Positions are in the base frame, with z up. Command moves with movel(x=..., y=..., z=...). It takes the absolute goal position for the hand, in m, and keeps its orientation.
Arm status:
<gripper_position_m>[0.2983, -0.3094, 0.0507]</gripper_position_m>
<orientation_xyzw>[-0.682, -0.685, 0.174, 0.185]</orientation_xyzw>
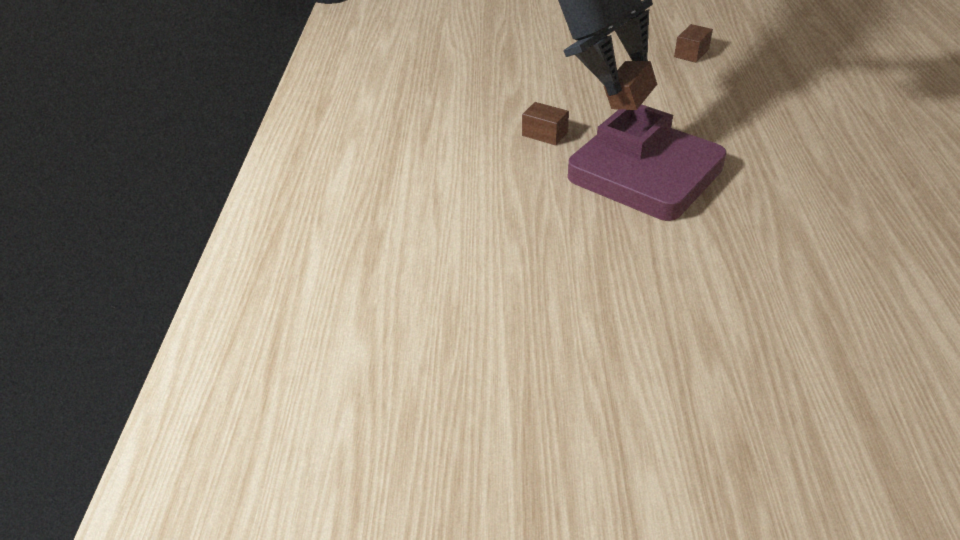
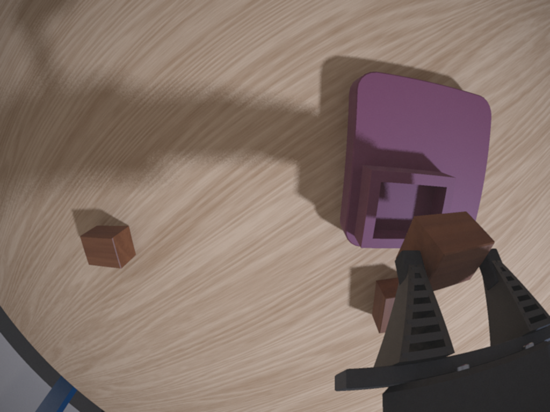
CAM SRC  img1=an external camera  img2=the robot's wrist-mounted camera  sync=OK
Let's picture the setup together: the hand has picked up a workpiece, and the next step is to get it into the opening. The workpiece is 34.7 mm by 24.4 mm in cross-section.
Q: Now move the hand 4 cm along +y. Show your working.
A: Now at [0.2983, -0.3094, 0.0507]
Move by [0.0000, 0.0400, 0.0000]
x: 0.2983 + 0.0000 = 0.2983
y: -0.3094 + 0.0400 = -0.2694
z: 0.0507 + 0.0000 = 0.0507
Final answer: movel(x=0.2983, y=-0.2694, z=0.0507)
